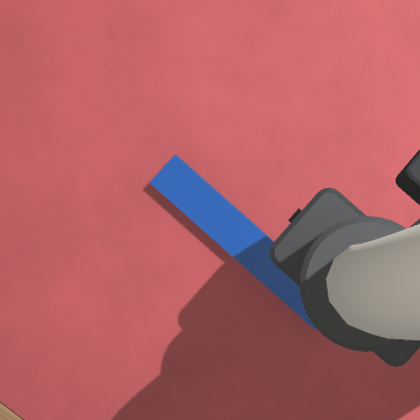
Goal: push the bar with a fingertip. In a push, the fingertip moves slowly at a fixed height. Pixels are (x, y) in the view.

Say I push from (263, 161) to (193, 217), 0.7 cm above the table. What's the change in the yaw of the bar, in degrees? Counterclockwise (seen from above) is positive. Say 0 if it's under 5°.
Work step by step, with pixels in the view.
In the view, it goes mostly left.
The center of mass is at (245, 241).
The push's line passes above the center of mass.
Pushing left, above the center of mass, turns it counterclockwise.
Answer: 24
